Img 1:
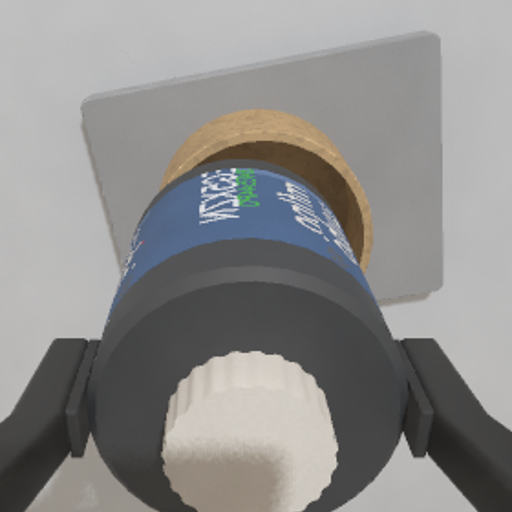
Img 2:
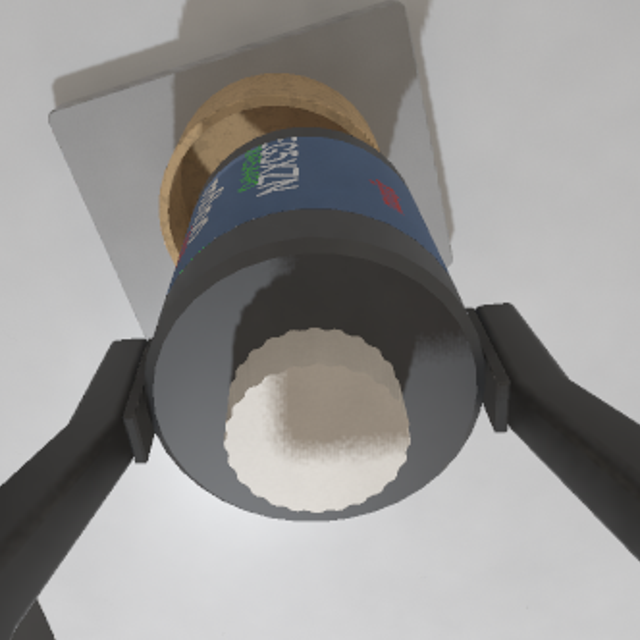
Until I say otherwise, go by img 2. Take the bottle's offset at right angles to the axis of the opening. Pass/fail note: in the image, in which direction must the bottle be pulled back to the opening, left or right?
Left
